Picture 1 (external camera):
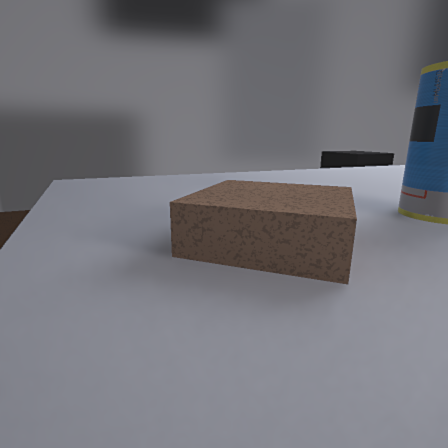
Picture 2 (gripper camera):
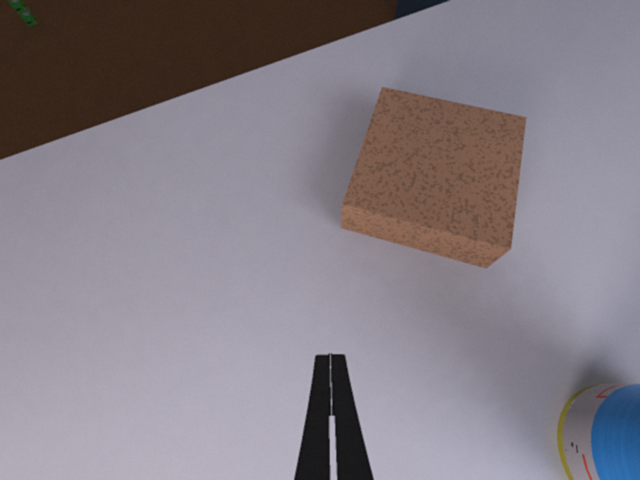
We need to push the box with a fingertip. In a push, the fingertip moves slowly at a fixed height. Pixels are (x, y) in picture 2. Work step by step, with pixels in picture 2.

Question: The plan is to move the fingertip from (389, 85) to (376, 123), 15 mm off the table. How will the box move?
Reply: Center of mass: (431, 173)
Looking along the push, its line passes 45 mm right of the center of mass.
Pushing on the right turns it counterclockwise.
Answer: It slides, and turns counterclockwise by about 20° (seen from above).
